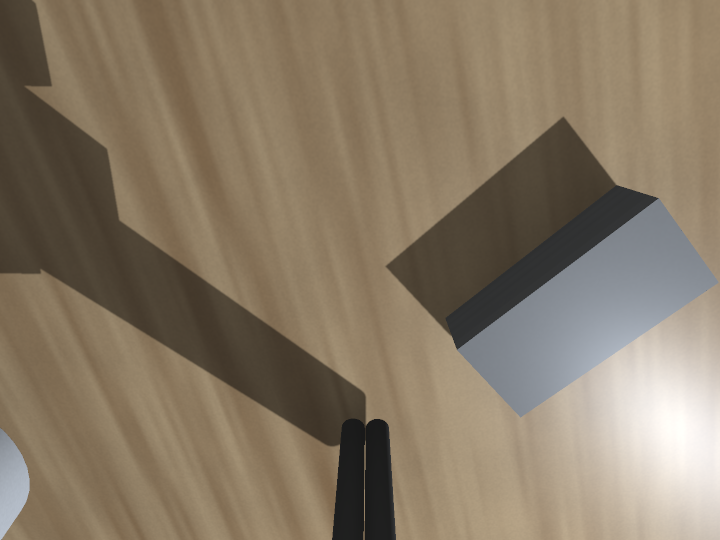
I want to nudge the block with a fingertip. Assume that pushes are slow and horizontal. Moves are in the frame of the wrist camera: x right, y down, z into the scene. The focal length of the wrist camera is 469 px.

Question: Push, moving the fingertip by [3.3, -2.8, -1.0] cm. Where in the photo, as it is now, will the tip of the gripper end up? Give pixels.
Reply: [505, 343]

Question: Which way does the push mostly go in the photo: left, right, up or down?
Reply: right

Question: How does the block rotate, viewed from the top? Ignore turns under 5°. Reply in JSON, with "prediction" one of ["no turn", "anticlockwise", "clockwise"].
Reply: {"prediction": "no turn"}

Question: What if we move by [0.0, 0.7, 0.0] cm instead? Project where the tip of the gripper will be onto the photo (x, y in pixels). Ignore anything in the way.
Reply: [365, 472]

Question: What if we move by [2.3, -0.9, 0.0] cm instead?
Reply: [455, 412]

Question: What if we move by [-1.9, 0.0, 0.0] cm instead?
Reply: [292, 446]

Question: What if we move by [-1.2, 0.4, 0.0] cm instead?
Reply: [320, 463]
